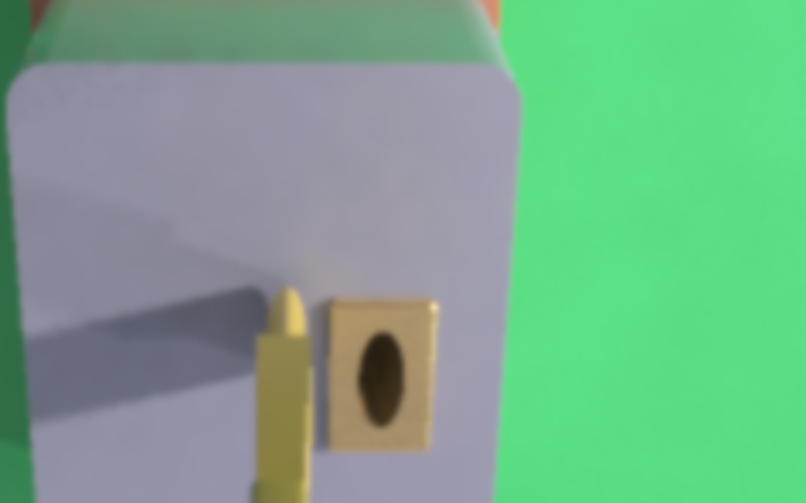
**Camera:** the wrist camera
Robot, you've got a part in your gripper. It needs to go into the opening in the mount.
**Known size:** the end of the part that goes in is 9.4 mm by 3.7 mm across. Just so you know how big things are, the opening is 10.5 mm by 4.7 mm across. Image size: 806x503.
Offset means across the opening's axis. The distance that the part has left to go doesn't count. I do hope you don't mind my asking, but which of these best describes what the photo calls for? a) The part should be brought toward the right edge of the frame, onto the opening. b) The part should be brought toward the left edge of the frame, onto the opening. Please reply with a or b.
a
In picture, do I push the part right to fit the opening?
Yes
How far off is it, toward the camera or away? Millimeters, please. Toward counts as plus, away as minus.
+6.2 mm
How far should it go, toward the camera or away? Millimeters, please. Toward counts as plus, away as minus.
-6.2 mm
